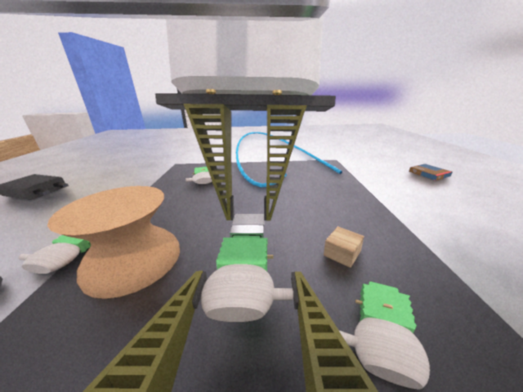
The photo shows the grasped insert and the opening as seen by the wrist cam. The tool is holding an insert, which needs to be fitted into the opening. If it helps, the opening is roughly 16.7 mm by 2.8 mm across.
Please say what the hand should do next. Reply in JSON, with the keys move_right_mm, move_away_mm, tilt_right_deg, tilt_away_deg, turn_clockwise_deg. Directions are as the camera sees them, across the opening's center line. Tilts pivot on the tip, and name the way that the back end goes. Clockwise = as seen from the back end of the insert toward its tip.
{"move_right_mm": 0.0, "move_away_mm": -0.1, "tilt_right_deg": 0, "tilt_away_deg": 0, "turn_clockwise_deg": 0}

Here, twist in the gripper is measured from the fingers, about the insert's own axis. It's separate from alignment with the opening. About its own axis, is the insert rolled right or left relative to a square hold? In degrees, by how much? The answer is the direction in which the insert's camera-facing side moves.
0 deg
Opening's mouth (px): (246, 237)
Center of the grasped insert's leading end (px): (246, 237)
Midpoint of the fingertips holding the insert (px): (249, 275)
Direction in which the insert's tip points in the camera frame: [-0.01, -0.43, 0.90]
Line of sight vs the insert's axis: 37 deg
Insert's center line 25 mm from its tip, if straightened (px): (242, 267)
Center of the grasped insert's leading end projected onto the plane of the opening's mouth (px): (246, 237)
